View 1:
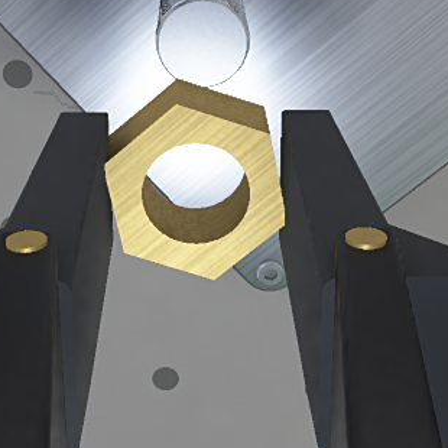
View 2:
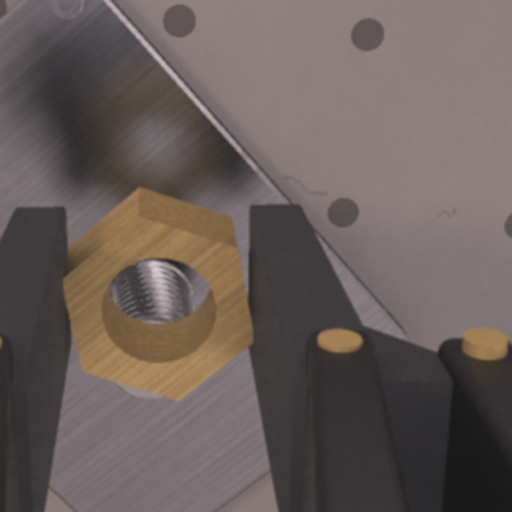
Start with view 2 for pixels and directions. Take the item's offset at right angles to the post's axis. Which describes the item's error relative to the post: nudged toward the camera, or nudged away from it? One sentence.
It's nudged toward the camera.

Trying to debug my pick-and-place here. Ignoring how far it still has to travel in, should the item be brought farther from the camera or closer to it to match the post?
Farther

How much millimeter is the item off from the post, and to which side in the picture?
1 mm to the right
